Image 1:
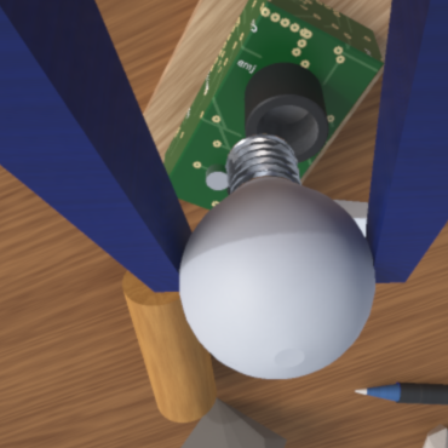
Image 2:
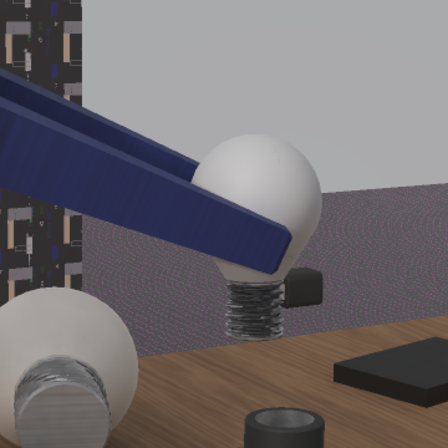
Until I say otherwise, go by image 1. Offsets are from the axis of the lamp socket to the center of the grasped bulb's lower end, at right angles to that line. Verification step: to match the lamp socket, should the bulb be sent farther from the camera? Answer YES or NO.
YES
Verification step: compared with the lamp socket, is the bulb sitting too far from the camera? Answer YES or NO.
NO
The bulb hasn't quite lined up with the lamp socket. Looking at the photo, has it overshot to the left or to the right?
It has overshot to the left.
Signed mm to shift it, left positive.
-6.0 mm
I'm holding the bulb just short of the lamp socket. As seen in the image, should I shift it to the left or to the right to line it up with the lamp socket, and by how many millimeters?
To the right, 6.0 mm
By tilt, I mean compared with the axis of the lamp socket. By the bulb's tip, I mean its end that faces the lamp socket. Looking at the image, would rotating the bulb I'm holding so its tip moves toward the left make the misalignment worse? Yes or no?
Yes
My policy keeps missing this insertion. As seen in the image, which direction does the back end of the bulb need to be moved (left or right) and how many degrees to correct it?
Left, 3 degrees
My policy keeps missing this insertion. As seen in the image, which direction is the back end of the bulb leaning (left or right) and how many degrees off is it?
Right, 3 degrees
